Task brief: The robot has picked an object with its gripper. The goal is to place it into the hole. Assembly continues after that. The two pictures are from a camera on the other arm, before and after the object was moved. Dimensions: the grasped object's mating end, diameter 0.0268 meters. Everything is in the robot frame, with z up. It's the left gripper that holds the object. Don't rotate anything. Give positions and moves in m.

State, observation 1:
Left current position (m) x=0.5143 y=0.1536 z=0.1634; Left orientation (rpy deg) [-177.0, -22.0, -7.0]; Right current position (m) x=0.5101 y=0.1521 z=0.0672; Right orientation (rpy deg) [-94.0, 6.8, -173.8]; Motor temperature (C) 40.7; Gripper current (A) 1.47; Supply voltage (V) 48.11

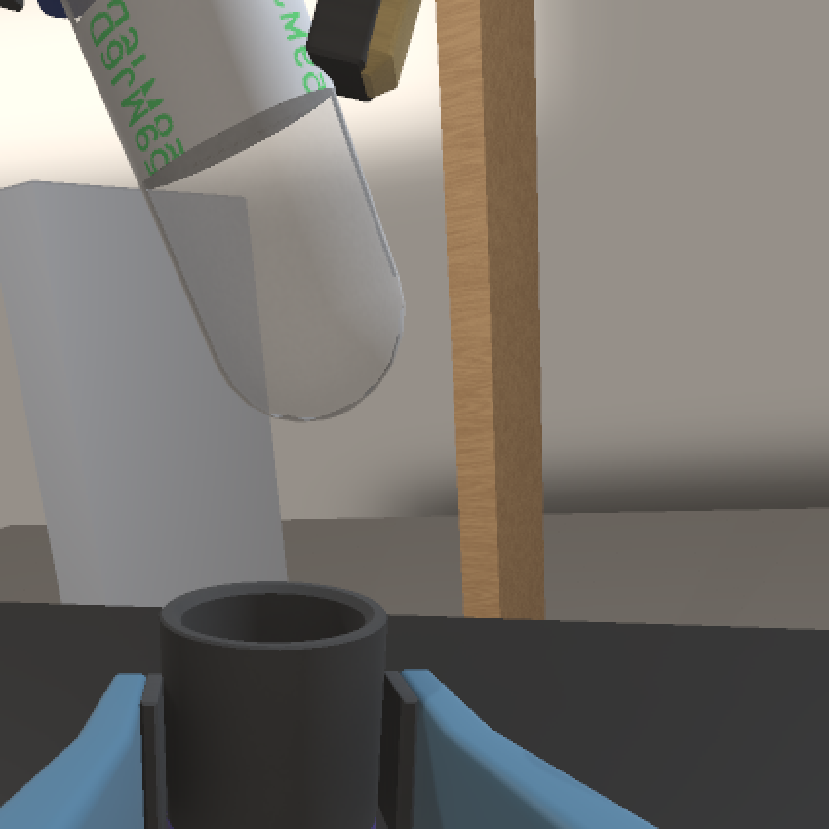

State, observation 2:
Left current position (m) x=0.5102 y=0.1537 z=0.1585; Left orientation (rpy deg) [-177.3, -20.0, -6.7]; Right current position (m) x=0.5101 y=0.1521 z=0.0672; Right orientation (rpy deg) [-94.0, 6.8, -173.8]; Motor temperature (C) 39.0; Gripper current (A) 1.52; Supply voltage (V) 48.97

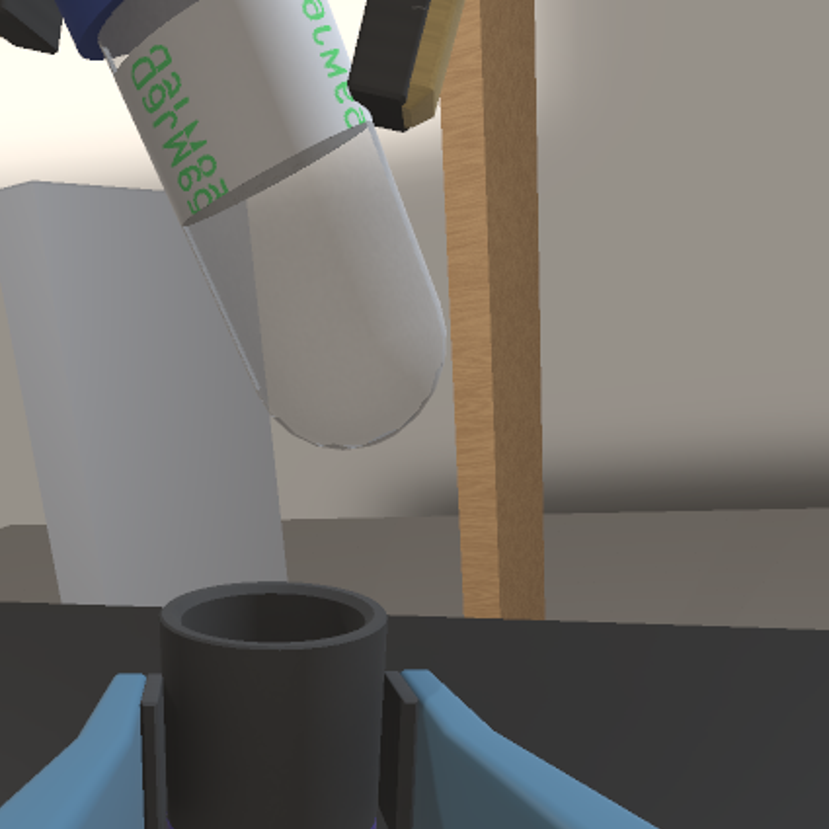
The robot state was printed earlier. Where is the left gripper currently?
x=0.5102 y=0.1537 z=0.1585
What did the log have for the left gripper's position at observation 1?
x=0.5143 y=0.1536 z=0.1634
